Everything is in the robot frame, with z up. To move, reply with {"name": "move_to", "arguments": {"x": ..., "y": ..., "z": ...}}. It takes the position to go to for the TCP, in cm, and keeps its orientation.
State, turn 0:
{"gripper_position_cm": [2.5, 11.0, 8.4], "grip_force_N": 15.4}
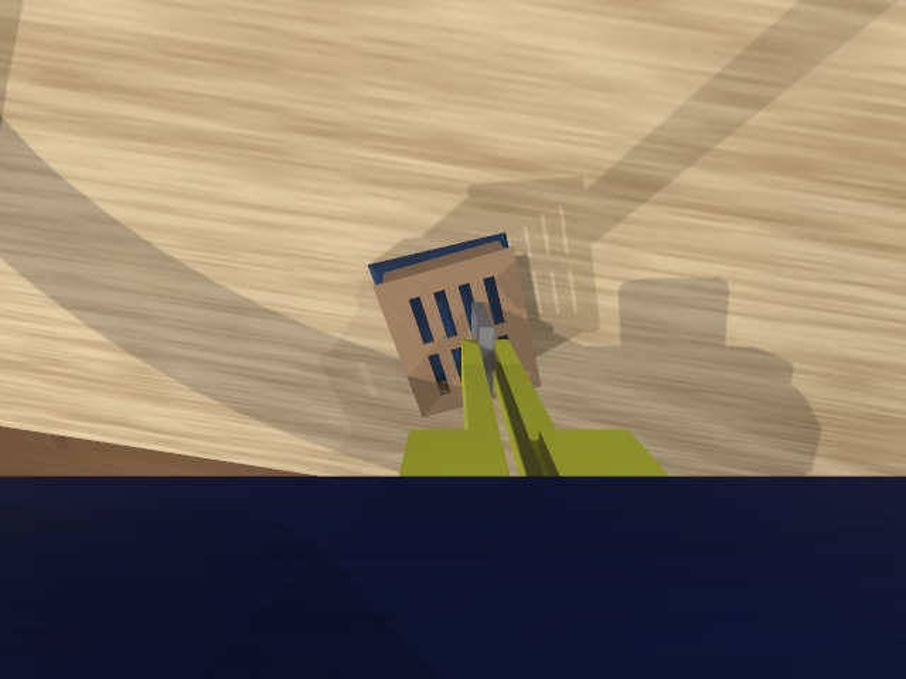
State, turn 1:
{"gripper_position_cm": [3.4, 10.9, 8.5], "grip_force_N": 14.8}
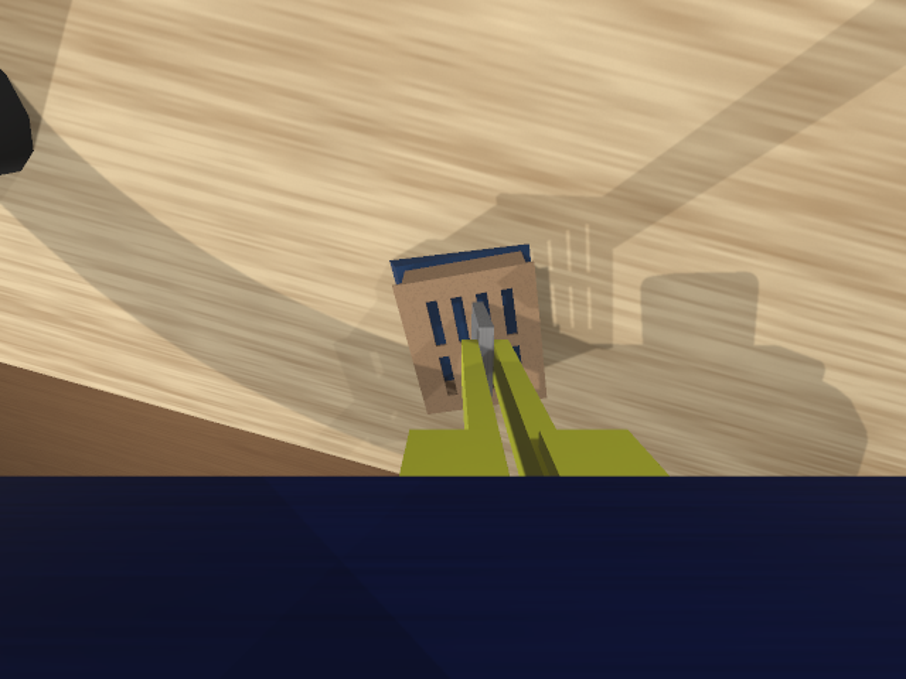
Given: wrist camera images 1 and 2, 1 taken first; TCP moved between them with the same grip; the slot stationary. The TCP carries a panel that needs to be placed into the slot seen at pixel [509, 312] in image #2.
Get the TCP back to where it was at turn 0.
{"name": "move_to", "arguments": {"x": 2.5, "y": 11.0, "z": 8.4}}

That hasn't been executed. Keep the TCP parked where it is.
{"name": "move_to", "arguments": {"x": 3.4, "y": 10.9, "z": 8.5}}
